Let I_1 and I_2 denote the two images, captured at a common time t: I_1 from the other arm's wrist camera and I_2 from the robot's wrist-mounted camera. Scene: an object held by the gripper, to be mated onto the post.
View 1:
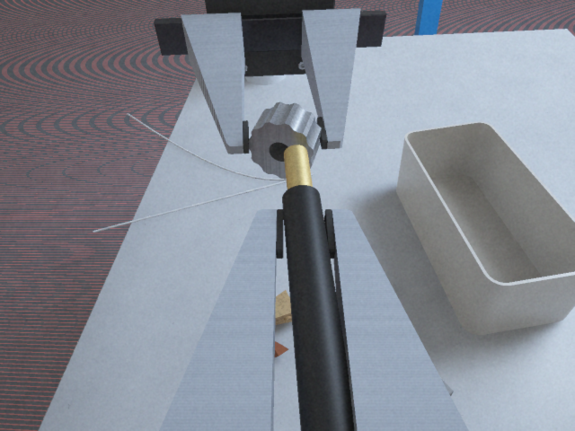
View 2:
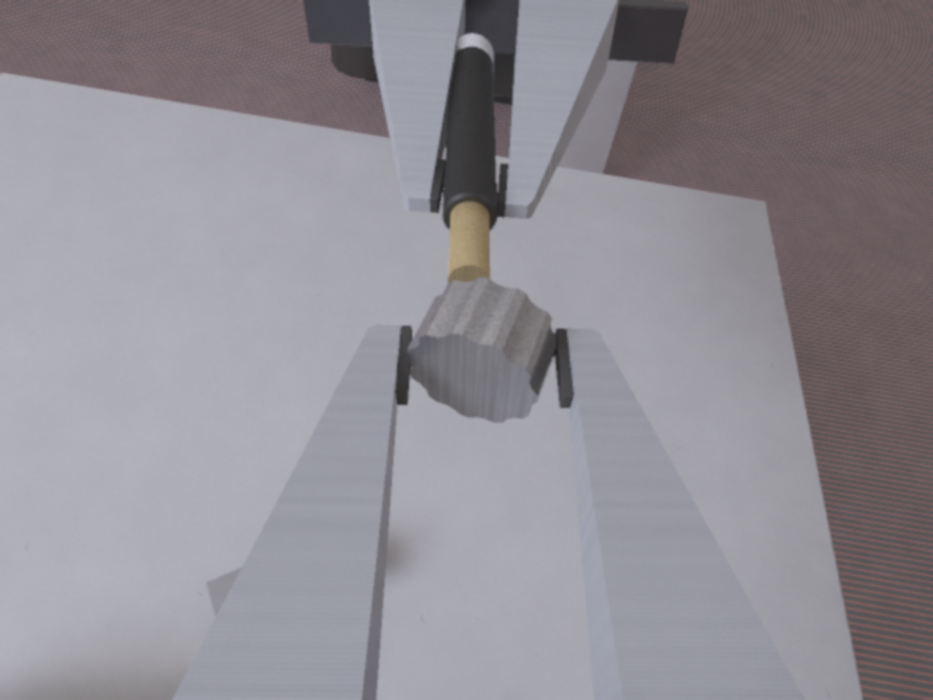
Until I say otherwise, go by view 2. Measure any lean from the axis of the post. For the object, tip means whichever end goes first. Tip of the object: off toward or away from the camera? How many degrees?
Toward, 3°
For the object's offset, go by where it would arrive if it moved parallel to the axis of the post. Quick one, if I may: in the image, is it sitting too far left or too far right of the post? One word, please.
right
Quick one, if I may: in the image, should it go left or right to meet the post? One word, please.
left
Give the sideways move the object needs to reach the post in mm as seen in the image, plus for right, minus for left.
-5 mm
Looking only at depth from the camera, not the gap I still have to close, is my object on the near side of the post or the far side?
It's on the far side.
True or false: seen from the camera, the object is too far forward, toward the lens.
False
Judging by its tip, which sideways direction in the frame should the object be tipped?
Left
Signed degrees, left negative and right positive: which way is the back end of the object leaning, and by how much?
-19°
